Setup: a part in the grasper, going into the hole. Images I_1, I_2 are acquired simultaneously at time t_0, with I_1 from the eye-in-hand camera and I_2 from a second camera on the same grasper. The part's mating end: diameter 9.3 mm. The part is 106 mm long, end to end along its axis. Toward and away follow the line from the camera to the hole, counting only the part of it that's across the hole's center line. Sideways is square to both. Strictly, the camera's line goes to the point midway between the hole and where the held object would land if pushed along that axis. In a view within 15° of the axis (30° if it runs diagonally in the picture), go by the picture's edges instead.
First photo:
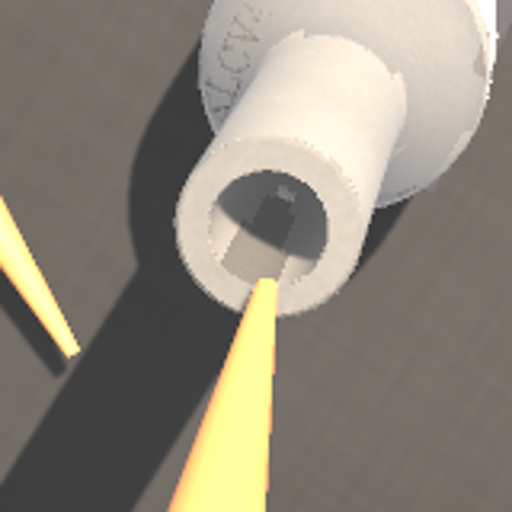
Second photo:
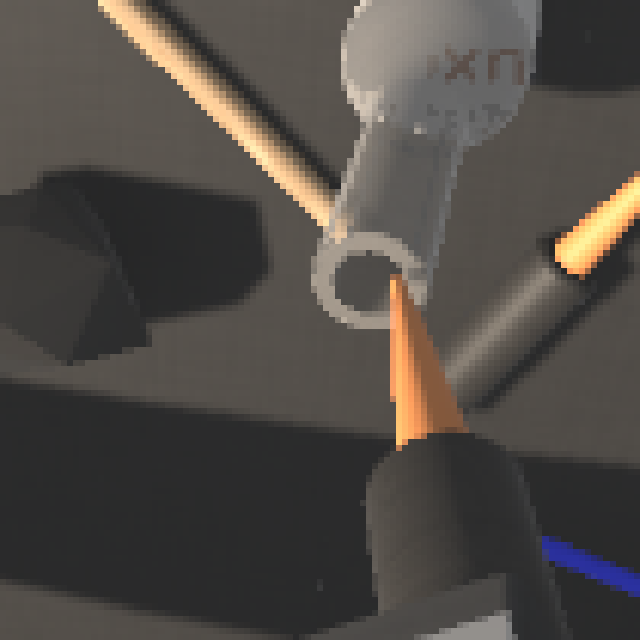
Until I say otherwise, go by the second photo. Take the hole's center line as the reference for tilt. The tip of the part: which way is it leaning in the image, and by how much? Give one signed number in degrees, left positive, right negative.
11°
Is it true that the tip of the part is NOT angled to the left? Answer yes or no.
no
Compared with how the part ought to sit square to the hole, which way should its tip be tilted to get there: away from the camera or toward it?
Toward it
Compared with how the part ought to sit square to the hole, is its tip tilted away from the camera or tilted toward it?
Away from the camera
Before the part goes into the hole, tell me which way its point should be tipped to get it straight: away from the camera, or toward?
Toward
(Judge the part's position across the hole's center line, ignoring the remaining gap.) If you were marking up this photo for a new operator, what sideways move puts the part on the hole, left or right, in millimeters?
Left, 4 mm
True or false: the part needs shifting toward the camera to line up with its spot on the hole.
False
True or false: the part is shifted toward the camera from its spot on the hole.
True
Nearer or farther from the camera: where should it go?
farther
